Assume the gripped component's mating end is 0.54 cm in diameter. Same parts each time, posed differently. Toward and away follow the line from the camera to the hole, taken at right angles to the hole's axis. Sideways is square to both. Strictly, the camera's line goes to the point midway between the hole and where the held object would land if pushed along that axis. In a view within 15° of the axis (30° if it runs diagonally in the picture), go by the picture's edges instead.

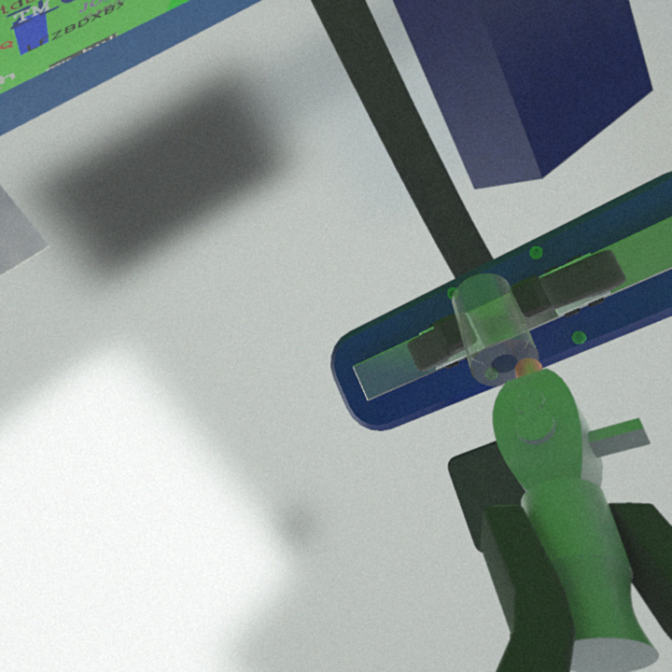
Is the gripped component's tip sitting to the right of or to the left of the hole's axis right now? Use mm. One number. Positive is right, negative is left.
4

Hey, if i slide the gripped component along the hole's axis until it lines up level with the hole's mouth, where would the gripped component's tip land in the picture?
(524, 357)

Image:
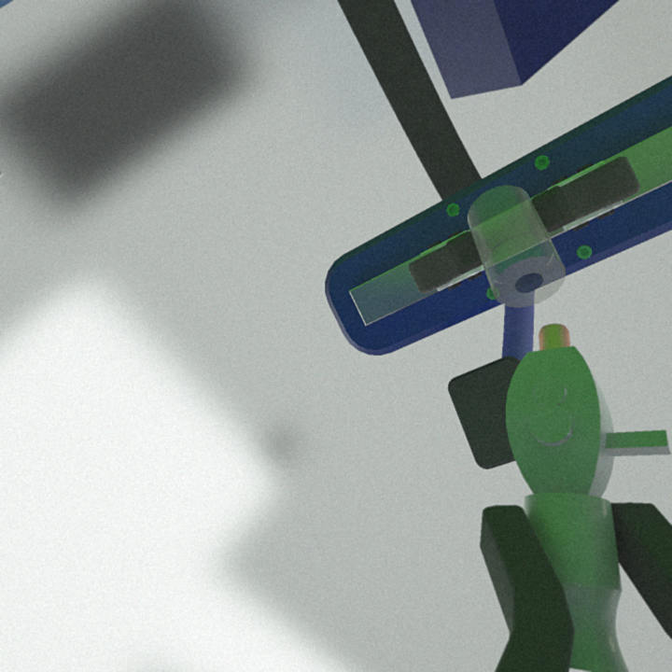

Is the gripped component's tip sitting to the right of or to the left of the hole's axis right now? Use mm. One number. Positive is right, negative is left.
1

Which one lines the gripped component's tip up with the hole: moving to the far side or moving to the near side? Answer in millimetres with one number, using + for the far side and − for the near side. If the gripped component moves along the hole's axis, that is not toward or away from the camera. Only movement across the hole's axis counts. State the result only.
-1

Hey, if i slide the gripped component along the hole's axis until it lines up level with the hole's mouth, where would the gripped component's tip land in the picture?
(534, 284)

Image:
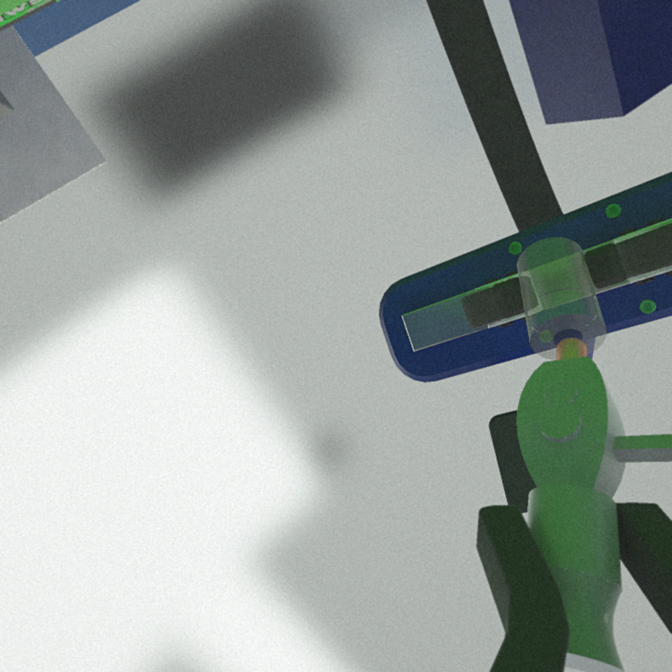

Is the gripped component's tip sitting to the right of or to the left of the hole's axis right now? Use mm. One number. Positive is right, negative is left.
0

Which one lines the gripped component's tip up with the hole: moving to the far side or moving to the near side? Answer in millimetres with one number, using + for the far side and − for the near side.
2

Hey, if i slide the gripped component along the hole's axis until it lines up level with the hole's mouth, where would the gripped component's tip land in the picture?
(568, 332)

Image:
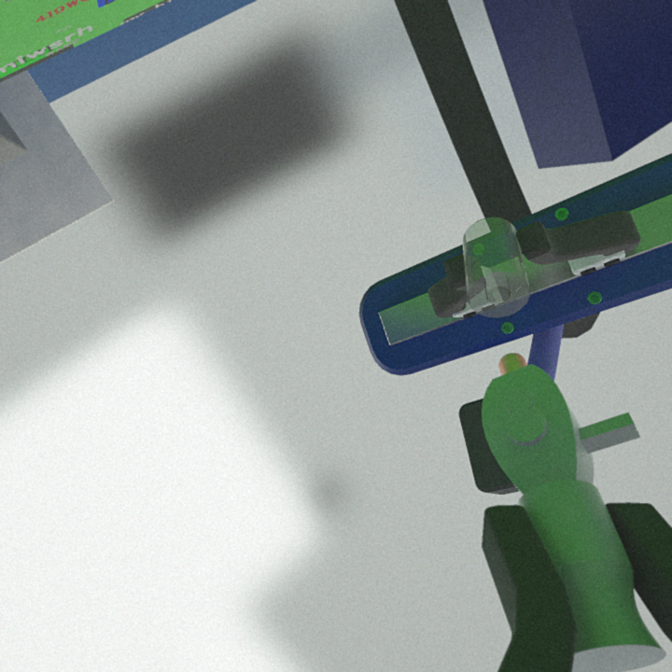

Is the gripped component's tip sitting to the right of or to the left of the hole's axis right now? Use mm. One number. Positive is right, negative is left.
0

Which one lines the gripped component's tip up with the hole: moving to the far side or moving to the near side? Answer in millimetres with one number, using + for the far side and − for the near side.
2

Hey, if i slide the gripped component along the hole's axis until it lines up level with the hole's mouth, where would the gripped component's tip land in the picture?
(499, 290)

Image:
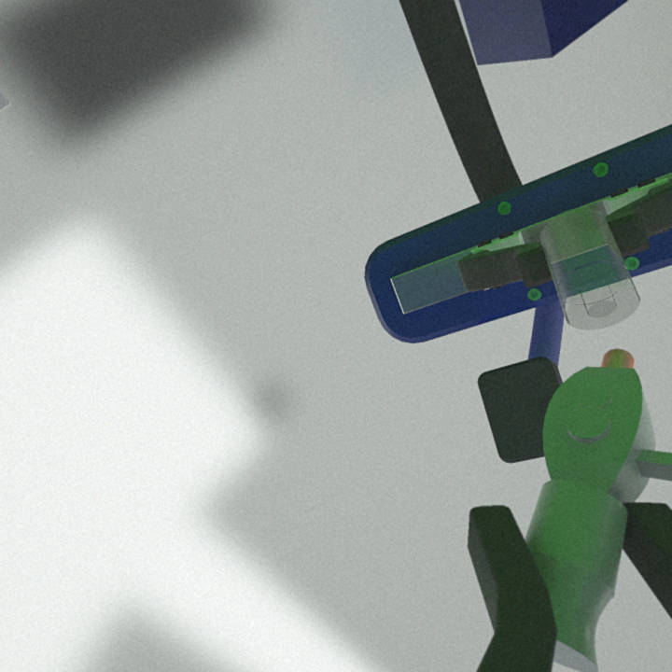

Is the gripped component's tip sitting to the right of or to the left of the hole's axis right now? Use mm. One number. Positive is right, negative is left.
0

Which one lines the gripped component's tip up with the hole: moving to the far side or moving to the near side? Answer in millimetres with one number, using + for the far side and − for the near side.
1

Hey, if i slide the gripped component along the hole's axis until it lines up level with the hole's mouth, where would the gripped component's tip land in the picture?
(600, 306)

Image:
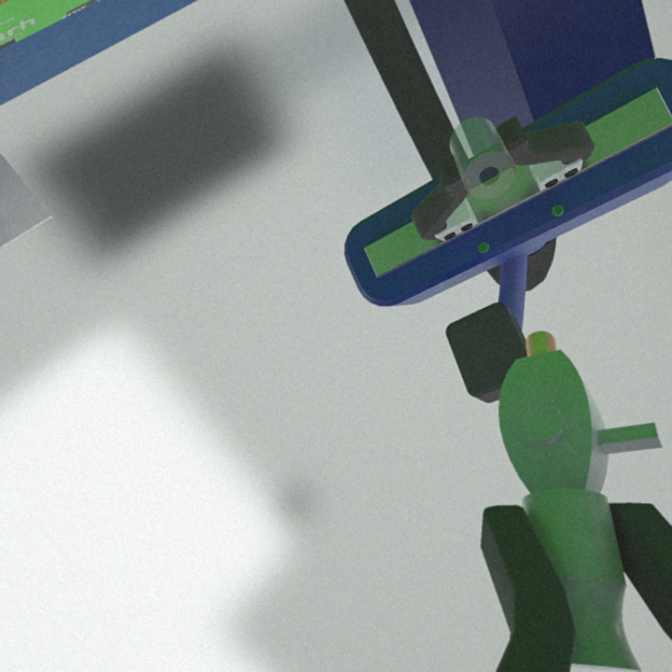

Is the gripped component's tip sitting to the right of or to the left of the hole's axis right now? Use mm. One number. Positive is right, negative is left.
-4

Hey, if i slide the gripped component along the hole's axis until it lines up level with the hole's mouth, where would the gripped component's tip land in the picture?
(476, 181)

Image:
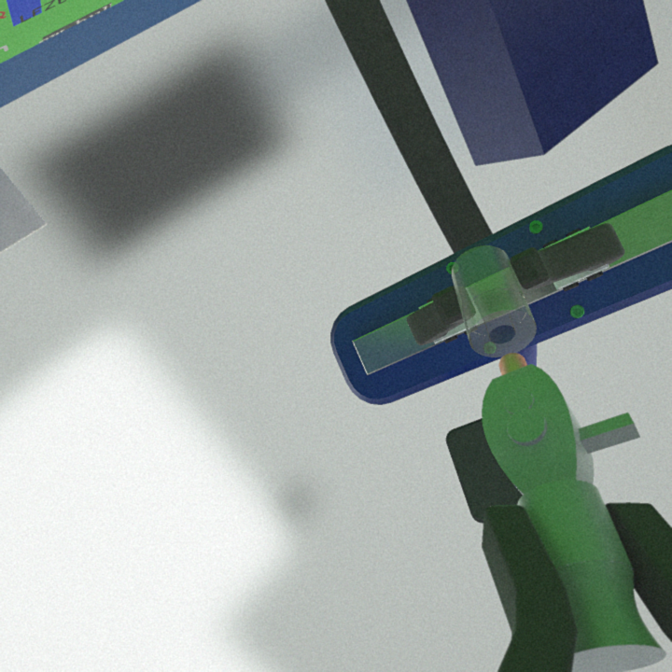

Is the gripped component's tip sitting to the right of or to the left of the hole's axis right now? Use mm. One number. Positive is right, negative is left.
0

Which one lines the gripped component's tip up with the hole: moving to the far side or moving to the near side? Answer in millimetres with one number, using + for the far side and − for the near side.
0

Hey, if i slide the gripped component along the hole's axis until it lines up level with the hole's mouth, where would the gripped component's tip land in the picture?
(502, 334)

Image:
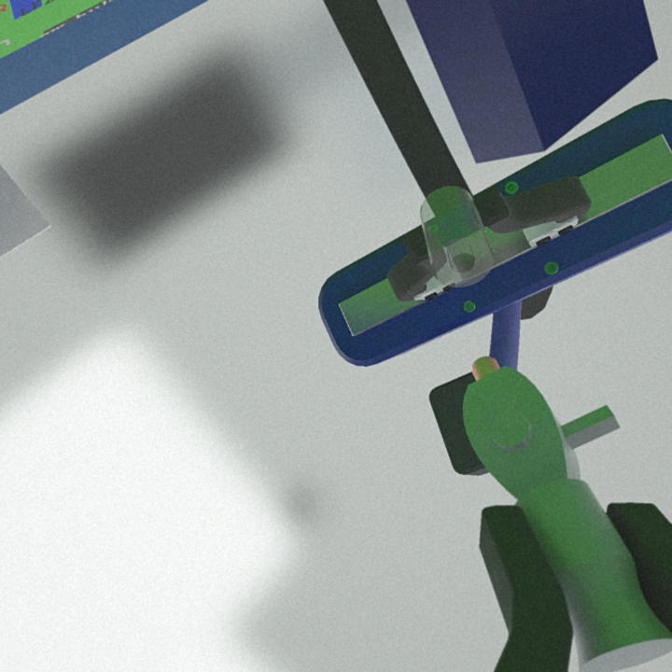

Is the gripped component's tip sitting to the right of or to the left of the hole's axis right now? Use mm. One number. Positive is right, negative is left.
-2

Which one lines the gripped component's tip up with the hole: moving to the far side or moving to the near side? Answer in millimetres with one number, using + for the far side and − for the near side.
-7

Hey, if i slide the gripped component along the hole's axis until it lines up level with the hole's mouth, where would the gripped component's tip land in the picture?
(461, 287)
